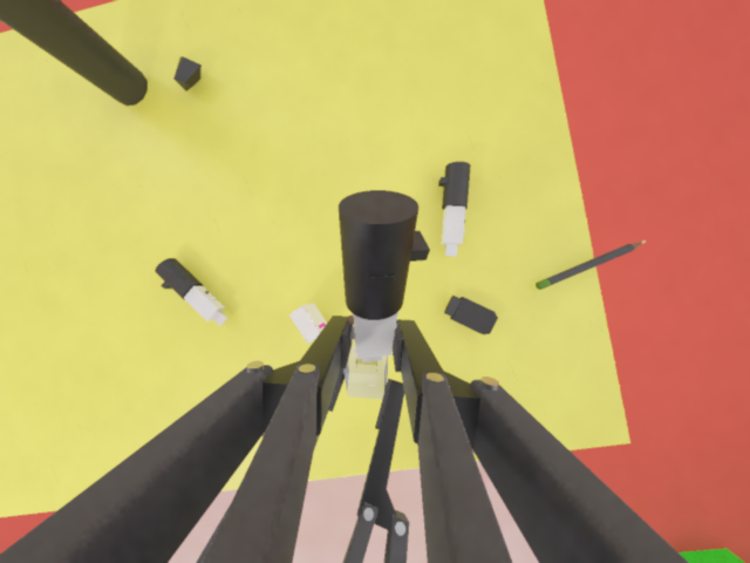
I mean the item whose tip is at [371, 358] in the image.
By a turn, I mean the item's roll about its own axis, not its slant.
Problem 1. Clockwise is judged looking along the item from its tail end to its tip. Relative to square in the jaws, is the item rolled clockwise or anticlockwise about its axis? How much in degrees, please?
Anticlockwise, 11°
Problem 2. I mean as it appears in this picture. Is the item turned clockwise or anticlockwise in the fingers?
Anticlockwise
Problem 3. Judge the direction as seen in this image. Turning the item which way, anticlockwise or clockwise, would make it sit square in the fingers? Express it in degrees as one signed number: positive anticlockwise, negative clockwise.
-11
